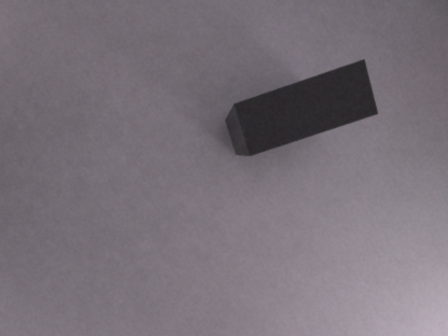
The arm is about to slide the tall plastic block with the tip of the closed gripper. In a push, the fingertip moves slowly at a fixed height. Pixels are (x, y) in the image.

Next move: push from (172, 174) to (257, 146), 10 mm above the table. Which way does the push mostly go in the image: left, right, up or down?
right

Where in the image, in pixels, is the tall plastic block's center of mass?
(286, 117)

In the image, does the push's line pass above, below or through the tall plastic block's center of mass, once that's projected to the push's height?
Below it

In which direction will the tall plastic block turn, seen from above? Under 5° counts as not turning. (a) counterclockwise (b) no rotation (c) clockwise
a
